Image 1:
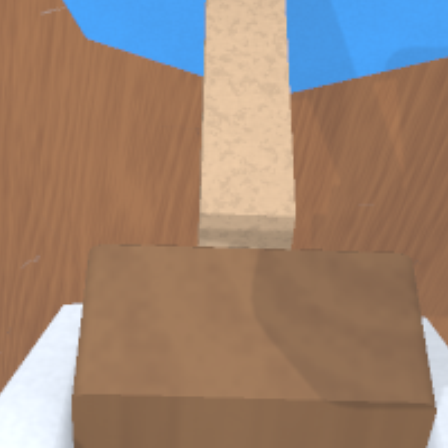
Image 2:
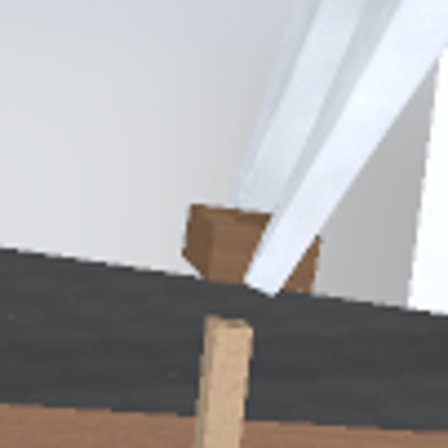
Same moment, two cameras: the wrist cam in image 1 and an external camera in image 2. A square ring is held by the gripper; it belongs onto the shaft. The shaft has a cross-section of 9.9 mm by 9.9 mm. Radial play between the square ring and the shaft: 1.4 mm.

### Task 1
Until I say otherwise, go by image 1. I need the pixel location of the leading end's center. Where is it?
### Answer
(242, 341)
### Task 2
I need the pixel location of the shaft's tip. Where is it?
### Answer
(245, 242)
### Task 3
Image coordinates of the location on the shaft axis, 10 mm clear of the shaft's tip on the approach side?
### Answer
(245, 328)
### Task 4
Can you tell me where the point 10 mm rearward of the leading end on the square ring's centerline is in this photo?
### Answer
(244, 442)
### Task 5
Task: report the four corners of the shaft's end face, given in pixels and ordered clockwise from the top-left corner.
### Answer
(200, 213), (295, 216), (287, 270), (197, 267)
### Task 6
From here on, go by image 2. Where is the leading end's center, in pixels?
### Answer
(246, 274)
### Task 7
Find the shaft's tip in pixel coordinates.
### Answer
(229, 322)
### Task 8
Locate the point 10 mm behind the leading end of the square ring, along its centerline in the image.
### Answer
(252, 237)
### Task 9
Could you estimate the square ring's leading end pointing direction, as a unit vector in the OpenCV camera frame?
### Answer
[-0.18, 0.94, 0.29]
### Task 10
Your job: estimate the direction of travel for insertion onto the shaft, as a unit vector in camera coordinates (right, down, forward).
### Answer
[-0.12, 0.94, 0.31]
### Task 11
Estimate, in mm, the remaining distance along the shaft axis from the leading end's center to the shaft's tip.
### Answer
13 mm
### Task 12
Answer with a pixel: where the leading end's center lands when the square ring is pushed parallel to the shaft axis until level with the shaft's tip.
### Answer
(240, 323)
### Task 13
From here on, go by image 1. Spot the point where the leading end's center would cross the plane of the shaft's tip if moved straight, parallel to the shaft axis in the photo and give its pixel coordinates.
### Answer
(242, 224)
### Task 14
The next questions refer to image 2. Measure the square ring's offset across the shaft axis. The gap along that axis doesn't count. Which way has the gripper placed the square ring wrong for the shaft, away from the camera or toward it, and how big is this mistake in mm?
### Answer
Away from the camera, 1 mm.
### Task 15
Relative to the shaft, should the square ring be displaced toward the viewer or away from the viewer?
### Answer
Toward the viewer
